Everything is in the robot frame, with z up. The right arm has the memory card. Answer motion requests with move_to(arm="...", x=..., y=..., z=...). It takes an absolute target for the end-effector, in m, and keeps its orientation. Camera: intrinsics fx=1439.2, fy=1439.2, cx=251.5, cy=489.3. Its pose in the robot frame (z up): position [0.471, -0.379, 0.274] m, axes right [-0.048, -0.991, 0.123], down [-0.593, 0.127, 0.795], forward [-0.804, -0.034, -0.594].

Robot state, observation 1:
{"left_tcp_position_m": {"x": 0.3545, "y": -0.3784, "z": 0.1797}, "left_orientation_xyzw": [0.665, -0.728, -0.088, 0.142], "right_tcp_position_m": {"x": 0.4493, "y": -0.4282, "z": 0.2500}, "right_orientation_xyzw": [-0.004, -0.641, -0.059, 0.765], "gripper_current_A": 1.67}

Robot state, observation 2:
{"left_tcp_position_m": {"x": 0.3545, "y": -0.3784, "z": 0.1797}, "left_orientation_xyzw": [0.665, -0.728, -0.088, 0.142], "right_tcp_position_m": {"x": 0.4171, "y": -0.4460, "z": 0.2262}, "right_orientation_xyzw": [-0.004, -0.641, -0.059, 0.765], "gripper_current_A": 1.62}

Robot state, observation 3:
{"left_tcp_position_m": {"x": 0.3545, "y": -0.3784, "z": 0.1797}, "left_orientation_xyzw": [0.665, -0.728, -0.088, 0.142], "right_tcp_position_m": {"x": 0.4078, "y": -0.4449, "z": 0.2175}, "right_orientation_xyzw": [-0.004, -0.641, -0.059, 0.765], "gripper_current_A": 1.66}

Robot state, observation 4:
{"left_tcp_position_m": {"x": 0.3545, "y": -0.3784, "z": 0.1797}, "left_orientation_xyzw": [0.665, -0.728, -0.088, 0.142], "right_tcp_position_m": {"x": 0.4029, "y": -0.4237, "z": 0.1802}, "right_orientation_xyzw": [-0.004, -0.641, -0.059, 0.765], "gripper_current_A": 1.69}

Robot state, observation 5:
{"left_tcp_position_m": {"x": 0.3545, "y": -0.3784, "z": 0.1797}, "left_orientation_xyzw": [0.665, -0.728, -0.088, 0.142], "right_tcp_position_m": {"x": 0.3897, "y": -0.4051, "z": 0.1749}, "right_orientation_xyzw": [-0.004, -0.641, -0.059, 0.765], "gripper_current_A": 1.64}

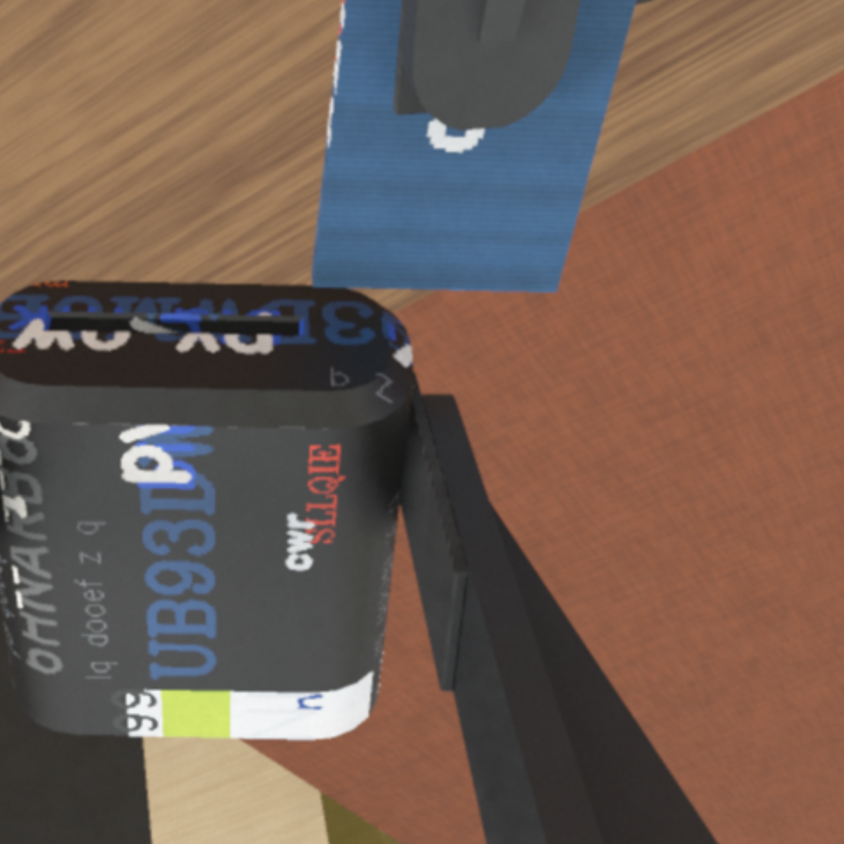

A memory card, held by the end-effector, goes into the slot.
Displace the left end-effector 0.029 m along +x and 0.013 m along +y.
move_to(arm="left", x=0.3835, y=-0.3654, z=0.1797)

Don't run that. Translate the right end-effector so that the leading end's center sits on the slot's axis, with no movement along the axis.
move_to(arm="right", x=0.3919, y=-0.3796, z=0.1756)

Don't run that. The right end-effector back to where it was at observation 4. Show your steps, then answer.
Now at {"x": 0.3897, "y": -0.4051, "z": 0.1749}
Move by {"x": 0.0132, "y": -0.0186, "z": 0.0053}
x: 0.3897 + 0.0132 = 0.4029
y: -0.4051 - 0.0186 = -0.4237
z: 0.1749 + 0.0053 = 0.1802
=> move_to(arm="right", x=0.4029, y=-0.4237, z=0.1802)
